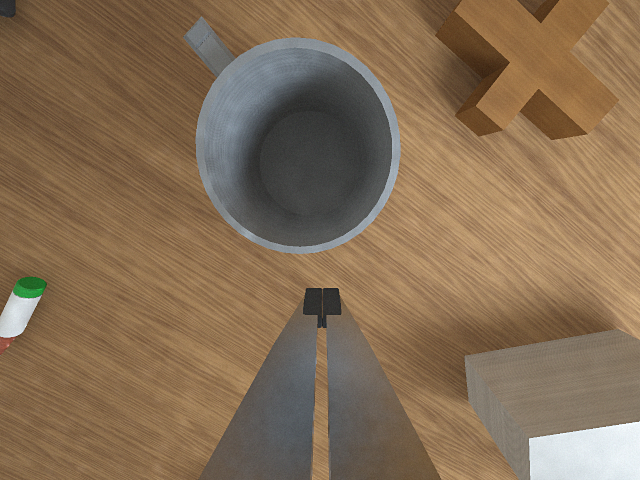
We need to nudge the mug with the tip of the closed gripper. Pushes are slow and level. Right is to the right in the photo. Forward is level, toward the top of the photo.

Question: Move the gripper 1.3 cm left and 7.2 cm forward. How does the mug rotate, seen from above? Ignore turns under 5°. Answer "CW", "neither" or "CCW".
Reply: neither
